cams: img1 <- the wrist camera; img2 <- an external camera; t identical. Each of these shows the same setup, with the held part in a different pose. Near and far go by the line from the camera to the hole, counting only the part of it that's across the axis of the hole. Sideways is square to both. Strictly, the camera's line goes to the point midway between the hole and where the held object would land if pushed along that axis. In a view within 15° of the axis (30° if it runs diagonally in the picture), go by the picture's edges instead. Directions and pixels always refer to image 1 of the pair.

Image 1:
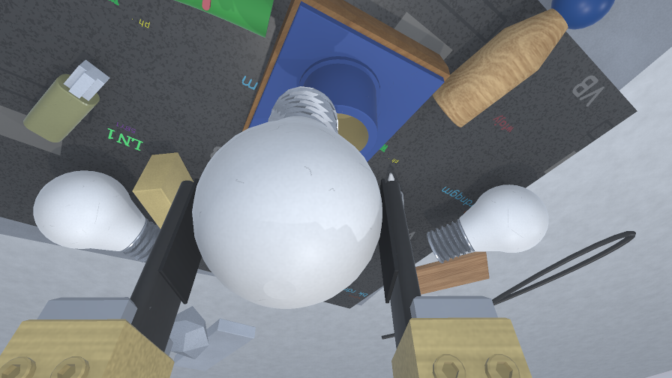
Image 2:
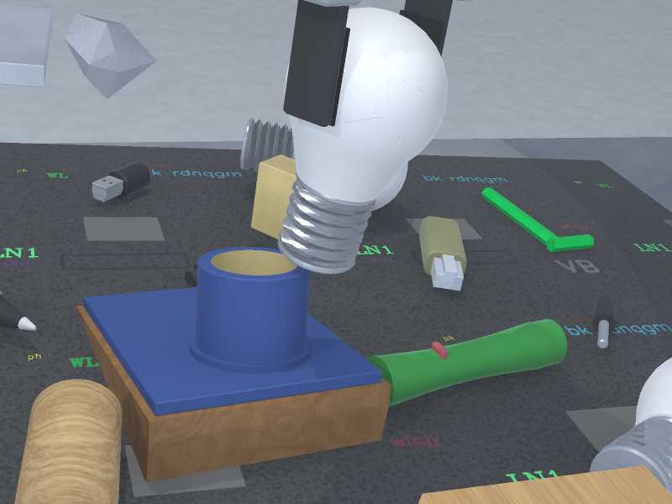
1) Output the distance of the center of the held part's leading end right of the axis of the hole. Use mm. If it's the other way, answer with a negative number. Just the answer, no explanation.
-14
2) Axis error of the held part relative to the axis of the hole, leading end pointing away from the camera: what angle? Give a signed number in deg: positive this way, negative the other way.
18
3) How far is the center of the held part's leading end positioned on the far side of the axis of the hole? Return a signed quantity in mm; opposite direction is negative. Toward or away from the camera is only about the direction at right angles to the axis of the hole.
-13
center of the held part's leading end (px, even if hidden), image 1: (305, 117)

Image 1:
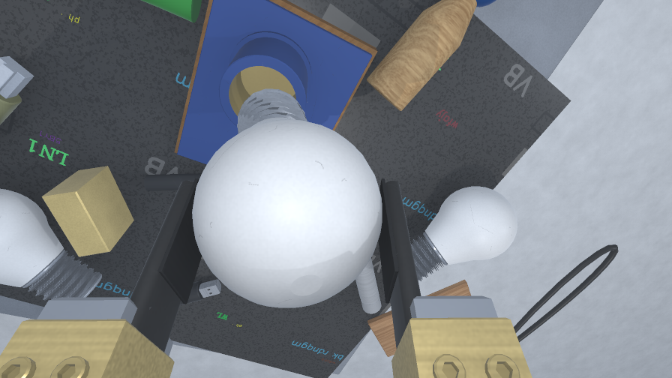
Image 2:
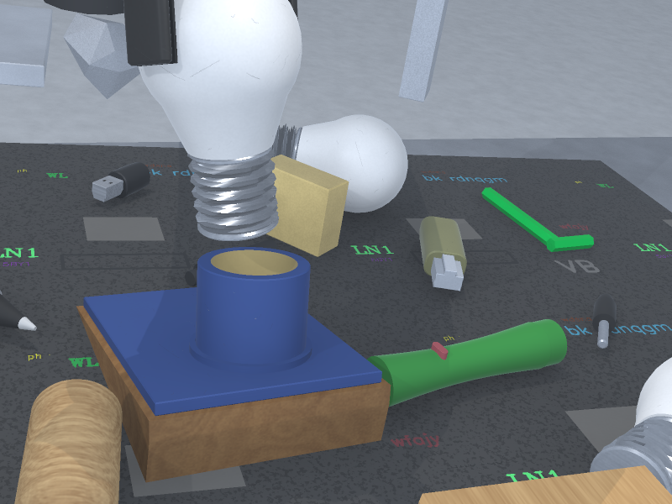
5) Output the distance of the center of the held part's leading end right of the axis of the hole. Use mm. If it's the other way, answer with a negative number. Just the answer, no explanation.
5
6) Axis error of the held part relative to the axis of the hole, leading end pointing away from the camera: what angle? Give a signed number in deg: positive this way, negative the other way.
5
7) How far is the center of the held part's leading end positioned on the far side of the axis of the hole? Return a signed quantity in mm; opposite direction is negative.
1
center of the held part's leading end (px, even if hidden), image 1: (271, 119)

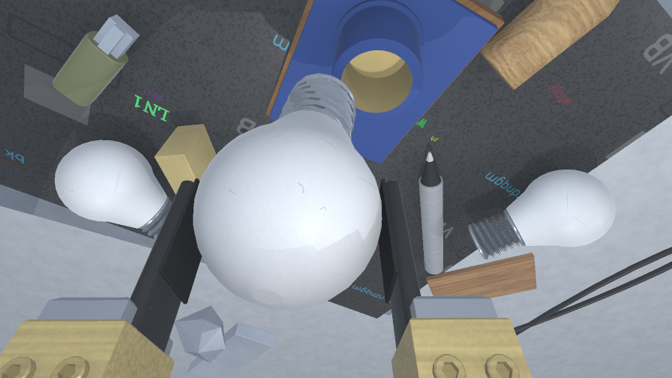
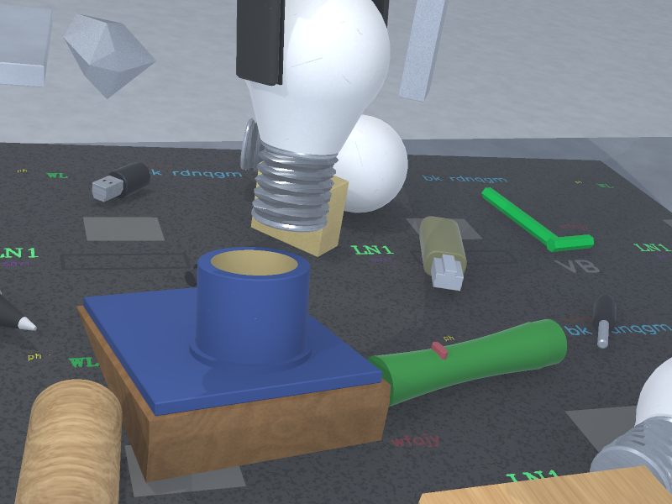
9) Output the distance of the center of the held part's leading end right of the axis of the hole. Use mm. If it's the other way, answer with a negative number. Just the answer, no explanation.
-19
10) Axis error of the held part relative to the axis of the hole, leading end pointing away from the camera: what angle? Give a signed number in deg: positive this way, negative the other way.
6
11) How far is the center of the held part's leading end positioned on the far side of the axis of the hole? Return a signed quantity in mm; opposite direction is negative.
5
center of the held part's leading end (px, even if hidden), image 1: (322, 104)

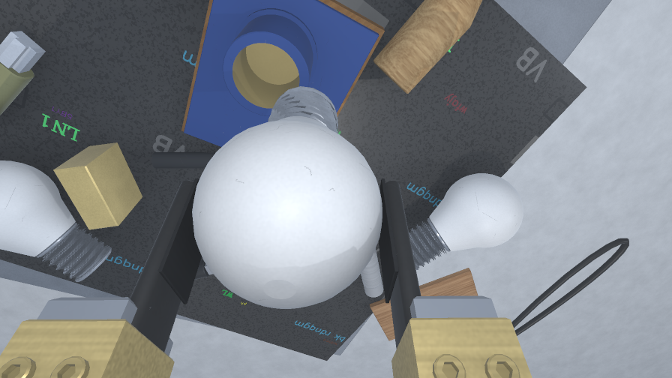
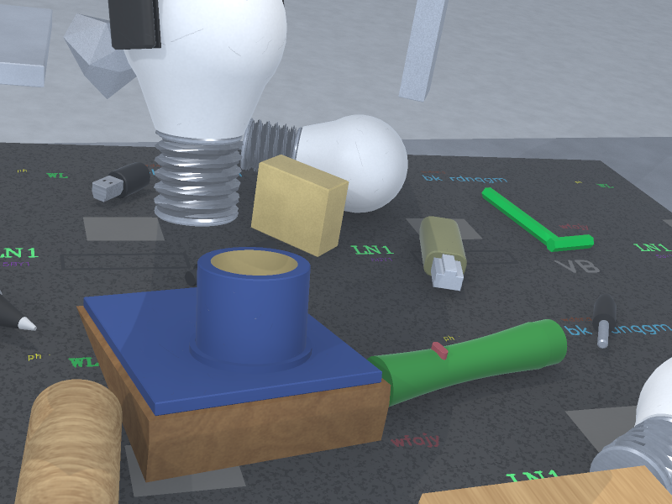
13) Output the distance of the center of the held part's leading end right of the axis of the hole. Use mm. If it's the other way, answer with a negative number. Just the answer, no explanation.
19
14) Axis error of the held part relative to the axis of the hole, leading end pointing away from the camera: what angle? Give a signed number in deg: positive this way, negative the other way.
2
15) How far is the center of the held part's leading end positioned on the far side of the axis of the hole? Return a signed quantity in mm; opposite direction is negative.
3
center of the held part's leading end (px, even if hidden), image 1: (305, 117)
